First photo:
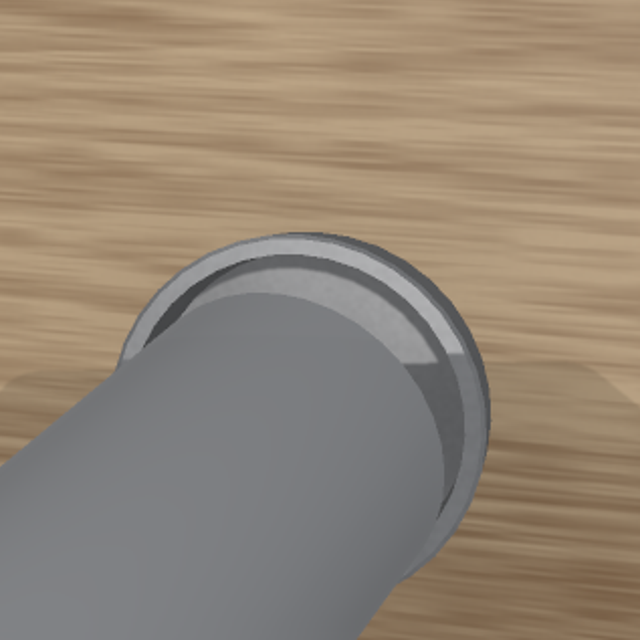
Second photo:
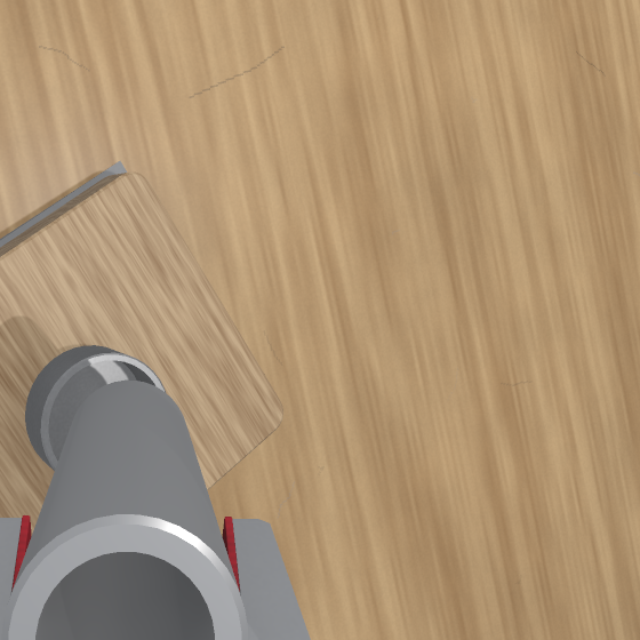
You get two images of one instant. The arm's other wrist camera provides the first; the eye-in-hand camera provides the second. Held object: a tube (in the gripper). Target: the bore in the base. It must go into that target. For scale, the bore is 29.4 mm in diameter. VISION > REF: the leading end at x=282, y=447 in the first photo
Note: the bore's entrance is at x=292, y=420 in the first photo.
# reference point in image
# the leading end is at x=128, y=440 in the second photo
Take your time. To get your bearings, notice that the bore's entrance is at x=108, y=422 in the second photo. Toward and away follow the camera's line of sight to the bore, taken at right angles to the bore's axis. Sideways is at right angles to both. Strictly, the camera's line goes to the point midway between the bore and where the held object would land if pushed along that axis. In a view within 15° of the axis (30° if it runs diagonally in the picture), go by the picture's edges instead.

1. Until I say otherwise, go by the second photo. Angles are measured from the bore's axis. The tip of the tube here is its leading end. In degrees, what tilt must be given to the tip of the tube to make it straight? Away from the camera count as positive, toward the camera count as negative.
-19°

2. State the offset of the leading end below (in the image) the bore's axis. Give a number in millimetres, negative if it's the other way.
1.0

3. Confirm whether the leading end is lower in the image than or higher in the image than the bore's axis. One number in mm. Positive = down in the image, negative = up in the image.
1.0

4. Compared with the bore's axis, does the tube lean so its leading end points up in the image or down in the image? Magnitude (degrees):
Up, 11 degrees

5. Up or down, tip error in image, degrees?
Up 11°

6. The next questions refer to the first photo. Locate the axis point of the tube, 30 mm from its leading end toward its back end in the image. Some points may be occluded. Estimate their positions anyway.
x=131, y=608

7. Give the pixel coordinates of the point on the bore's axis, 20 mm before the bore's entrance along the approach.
x=262, y=445

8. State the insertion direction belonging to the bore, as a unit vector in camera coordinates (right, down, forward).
[0.32, 0.06, 0.95]

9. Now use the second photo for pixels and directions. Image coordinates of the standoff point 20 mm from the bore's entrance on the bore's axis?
x=139, y=441

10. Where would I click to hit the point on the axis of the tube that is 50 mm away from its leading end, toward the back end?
x=127, y=508

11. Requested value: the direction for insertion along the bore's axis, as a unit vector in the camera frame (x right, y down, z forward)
[-0.40, 0.03, 0.92]

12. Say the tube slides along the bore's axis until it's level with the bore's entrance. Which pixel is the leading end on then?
x=107, y=427

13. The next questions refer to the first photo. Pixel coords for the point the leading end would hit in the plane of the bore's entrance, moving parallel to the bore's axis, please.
x=302, y=429

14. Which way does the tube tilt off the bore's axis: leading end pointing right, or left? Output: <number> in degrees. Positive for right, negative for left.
14

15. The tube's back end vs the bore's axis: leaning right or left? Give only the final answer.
Left
